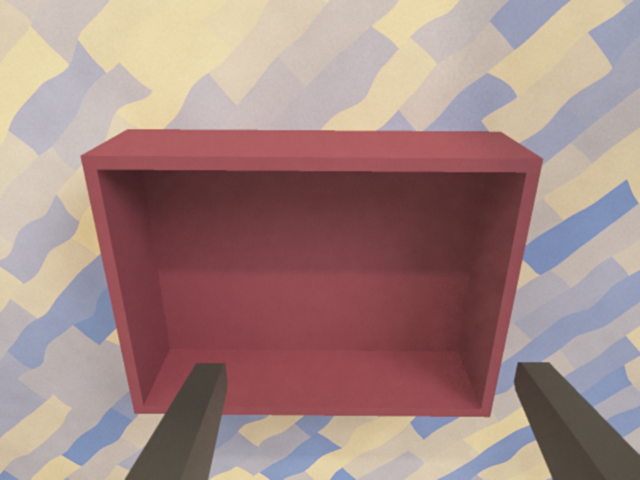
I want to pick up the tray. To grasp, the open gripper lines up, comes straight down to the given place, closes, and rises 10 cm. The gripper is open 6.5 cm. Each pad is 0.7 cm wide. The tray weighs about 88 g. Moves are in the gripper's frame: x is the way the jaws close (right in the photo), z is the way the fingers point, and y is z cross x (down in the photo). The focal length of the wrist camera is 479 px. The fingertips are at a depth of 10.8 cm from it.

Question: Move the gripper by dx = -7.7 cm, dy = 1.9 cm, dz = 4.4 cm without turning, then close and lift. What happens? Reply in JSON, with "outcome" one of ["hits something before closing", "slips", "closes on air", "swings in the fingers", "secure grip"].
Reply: {"outcome": "closes on air"}

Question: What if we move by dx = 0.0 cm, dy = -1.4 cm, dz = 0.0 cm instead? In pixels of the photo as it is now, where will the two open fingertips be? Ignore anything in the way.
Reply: [220, 320] and [526, 319]

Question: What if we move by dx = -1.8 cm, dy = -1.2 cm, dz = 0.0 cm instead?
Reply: [140, 331] and [441, 329]

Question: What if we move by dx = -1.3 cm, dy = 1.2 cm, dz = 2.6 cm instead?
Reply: [202, 347] and [430, 346]

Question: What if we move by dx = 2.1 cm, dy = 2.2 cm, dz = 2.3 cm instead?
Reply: [322, 377] and [548, 377]
